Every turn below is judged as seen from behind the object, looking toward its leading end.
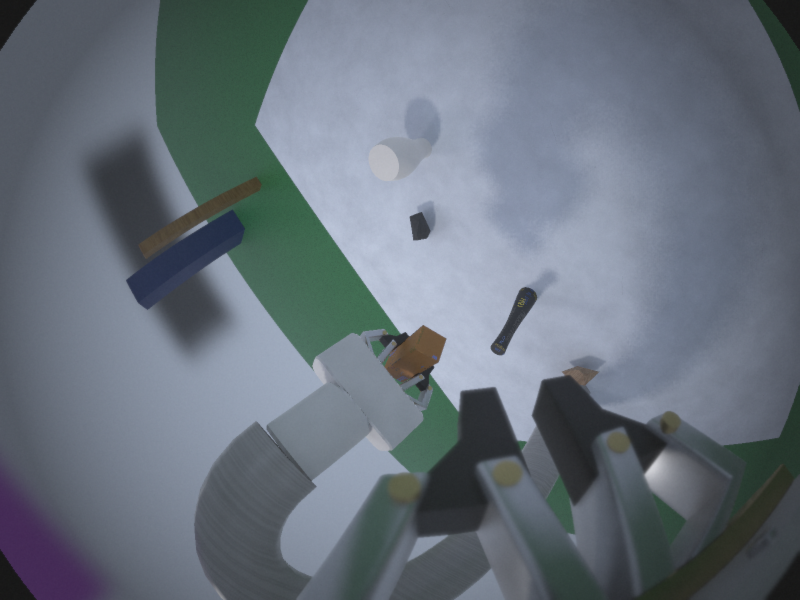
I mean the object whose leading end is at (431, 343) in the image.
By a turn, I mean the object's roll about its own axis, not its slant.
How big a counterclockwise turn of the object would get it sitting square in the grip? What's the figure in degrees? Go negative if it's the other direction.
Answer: 25

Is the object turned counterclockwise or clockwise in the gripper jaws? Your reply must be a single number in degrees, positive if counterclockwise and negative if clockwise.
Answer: -25
